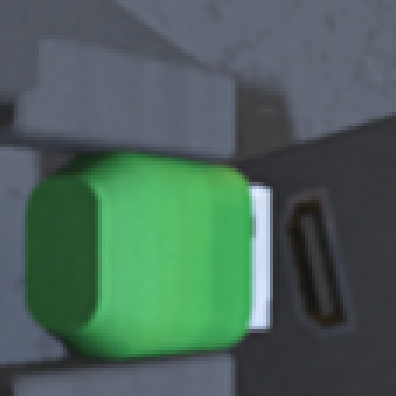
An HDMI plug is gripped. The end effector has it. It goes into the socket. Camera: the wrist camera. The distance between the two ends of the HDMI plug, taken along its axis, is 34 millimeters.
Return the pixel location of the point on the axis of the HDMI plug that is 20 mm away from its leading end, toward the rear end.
[151, 256]

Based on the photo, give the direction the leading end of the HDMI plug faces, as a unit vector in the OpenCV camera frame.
[0.40, 0.00, 0.92]

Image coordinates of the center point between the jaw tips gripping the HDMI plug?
[188, 256]

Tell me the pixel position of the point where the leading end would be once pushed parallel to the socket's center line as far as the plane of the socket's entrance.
[313, 258]

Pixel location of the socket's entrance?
[314, 265]

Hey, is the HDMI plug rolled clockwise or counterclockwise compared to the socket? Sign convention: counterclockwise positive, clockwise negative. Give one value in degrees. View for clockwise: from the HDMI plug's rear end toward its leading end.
-14

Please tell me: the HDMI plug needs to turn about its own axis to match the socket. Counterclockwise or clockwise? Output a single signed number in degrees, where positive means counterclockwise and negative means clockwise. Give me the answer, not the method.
+14

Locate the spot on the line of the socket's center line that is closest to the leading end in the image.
[250, 265]

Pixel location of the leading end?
[250, 258]

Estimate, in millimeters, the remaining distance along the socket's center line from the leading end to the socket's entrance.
15 mm

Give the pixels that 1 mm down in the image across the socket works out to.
9.0
